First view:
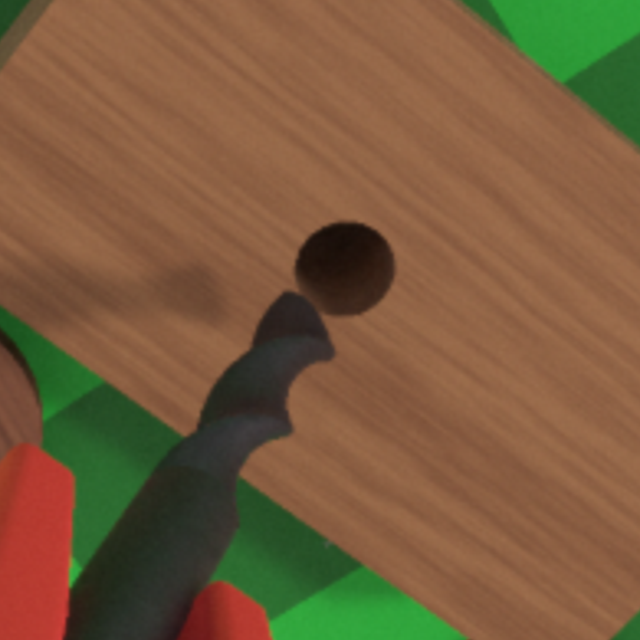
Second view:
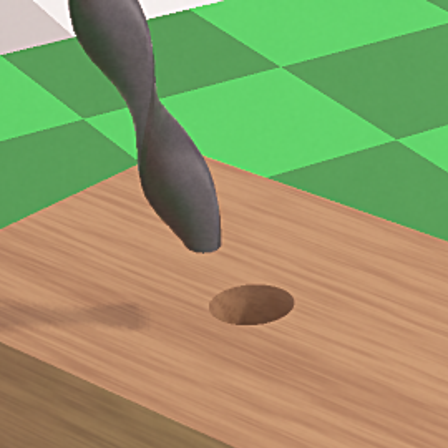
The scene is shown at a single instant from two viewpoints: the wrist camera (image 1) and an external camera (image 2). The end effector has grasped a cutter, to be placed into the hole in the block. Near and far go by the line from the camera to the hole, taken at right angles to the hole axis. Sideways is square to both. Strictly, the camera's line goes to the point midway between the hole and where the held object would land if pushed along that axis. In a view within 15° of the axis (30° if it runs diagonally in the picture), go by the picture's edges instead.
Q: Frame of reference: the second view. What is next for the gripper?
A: Swing the cutter's tail end 17 degrees right and 4 degrees toward the camera, pivoting on its leading end. Shift the cutter 6 mm right and 2 mm away from the camera. Then slide it straight in.
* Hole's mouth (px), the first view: (344, 269)
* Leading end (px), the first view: (305, 325)
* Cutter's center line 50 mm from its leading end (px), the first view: (193, 503)
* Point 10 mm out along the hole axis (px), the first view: (355, 297)
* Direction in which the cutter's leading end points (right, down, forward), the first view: [0.29, -0.35, 0.89]
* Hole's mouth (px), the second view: (251, 304)
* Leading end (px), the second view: (202, 242)
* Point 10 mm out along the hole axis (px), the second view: (246, 238)
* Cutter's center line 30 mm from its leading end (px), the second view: (115, 38)
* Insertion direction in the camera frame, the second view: [0.03, 0.84, 0.53]
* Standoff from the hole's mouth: 11 mm
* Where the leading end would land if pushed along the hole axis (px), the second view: (208, 315)
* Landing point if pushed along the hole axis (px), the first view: (296, 293)
